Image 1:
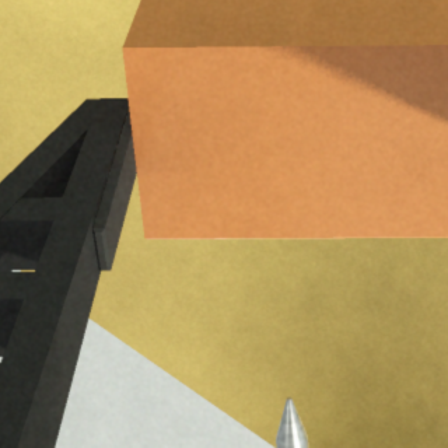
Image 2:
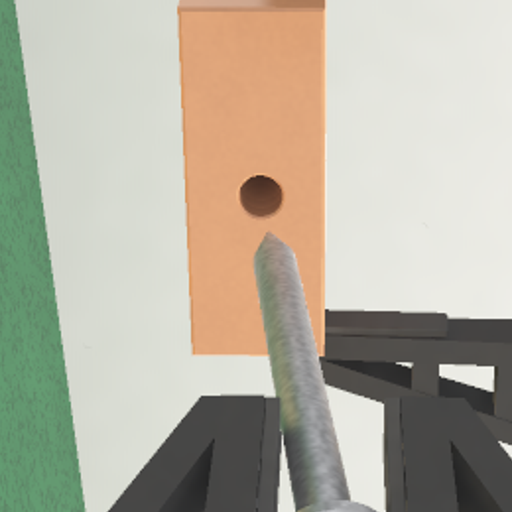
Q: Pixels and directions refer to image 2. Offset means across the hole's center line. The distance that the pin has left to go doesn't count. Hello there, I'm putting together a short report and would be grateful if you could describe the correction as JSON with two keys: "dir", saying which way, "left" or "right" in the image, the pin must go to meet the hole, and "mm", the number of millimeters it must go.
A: {"dir": "left", "mm": 1}
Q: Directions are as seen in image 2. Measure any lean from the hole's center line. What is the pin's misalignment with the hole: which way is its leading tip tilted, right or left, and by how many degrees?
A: Left, 7.2 degrees
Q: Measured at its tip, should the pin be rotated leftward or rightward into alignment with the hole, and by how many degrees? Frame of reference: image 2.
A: Rightward, 7.2°
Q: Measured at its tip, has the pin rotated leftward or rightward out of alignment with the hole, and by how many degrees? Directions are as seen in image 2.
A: Leftward, 7.2°
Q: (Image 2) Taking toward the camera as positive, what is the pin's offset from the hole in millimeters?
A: 7 mm
